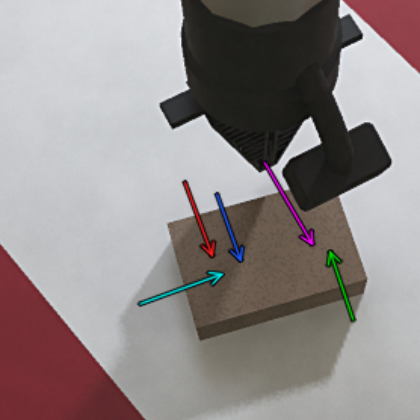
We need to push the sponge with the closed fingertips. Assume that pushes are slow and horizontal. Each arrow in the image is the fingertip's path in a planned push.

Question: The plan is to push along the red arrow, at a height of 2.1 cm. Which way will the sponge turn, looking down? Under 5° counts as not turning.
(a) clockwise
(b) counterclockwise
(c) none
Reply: b
